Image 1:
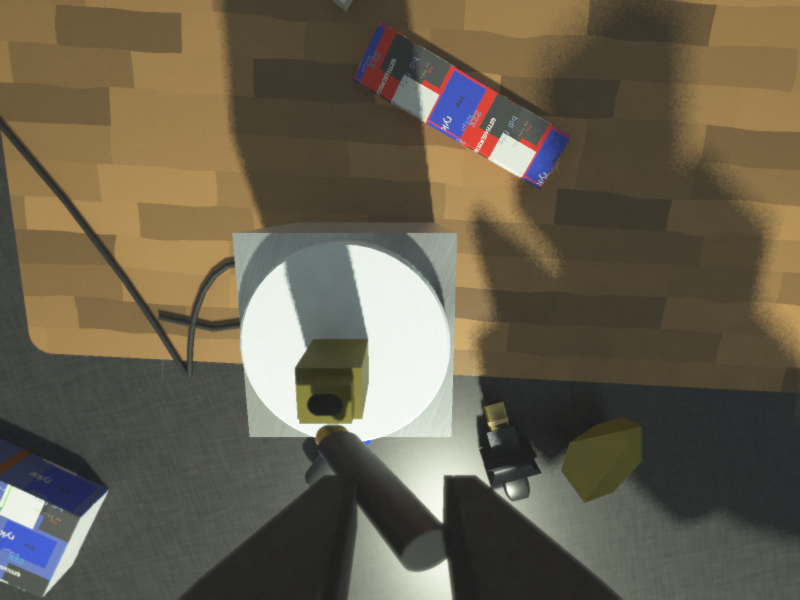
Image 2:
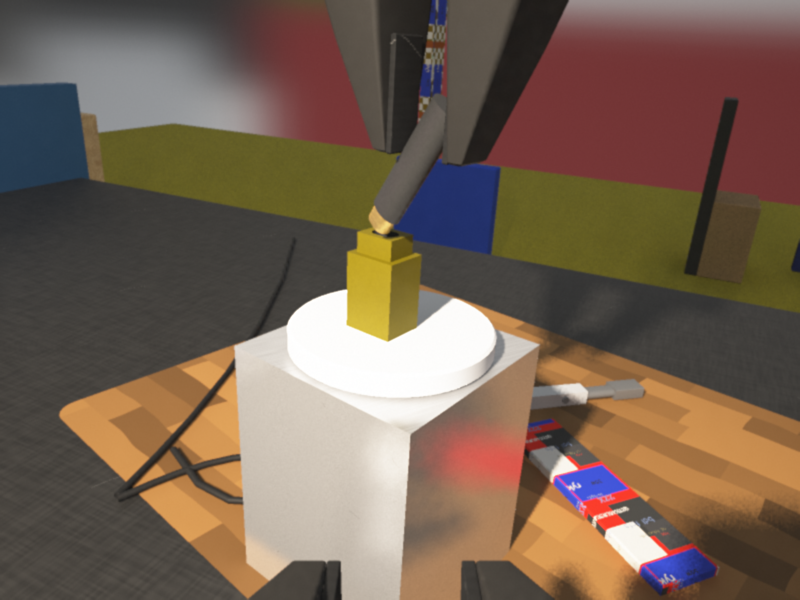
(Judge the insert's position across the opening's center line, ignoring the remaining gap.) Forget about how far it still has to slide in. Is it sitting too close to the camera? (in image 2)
Yes
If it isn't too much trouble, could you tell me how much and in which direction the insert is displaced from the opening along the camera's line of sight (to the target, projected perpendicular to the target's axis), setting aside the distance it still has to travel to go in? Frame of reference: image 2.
5.5 mm toward the camera
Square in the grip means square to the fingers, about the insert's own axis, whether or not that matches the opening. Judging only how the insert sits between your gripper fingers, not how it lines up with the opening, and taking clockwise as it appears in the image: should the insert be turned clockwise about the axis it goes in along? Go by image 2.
No
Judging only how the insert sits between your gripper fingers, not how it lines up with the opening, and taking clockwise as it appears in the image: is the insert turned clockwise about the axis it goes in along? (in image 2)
Yes
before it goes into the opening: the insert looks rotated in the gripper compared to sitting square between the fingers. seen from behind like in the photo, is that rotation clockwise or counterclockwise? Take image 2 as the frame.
clockwise
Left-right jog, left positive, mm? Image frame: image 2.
-2.0 mm
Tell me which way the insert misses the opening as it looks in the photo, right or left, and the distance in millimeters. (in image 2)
Left, 2.0 millimeters
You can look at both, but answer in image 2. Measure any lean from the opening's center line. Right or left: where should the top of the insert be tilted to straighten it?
left
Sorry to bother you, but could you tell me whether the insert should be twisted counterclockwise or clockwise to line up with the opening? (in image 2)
Counterclockwise
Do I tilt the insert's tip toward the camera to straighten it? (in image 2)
Yes.
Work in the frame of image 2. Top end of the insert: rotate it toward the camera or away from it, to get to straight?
Away
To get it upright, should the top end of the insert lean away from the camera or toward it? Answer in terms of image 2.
away
